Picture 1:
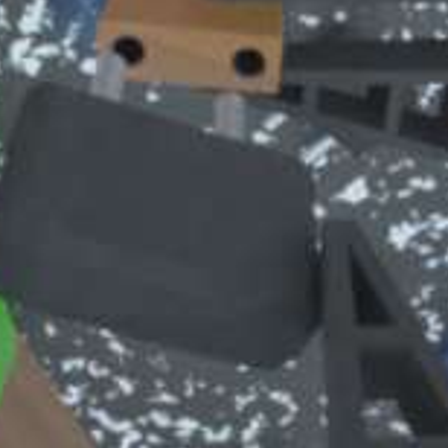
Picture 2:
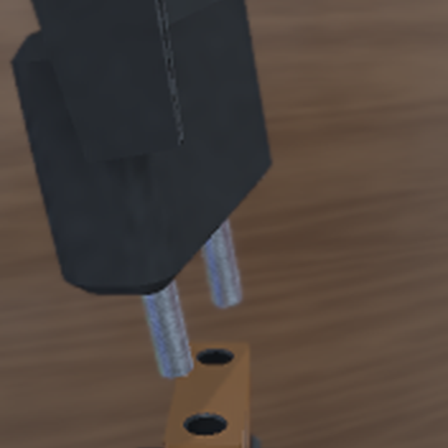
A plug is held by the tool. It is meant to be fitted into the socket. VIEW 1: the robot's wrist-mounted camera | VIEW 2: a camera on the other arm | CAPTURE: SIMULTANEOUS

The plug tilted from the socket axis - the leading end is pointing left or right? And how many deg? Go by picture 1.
Left, 4 deg

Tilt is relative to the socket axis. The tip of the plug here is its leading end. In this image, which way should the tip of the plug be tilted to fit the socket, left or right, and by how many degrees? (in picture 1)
Right, 4 degrees

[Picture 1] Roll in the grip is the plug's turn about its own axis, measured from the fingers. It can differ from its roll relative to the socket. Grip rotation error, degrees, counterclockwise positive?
-20°

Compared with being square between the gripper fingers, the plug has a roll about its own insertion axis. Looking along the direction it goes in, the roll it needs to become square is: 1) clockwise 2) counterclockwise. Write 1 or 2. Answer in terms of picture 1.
2

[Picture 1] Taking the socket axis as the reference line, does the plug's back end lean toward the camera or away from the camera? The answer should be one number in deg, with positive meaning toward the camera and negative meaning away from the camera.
-8

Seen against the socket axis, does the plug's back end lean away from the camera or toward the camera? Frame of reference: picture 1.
Away

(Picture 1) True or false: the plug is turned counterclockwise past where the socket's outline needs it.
False

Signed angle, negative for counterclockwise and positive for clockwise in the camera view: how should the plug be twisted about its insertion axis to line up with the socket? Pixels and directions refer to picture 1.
-17°

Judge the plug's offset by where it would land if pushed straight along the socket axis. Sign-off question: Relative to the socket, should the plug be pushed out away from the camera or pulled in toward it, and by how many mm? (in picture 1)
In toward the camera, 1 mm
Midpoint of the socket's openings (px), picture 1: x=188, y=57
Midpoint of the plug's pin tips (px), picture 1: x=171, y=82
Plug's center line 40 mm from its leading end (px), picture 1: x=150, y=280
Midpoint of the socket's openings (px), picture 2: x=210, y=388
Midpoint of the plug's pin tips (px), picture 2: x=204, y=335
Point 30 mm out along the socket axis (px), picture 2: x=204, y=176
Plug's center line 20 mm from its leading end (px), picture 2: x=175, y=197
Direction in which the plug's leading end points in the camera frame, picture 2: [0.15, 0.95, 0.29]
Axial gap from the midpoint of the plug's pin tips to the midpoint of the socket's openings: 7 mm
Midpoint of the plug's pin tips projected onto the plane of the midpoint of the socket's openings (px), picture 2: x=205, y=381
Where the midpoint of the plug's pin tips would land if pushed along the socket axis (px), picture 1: x=176, y=61
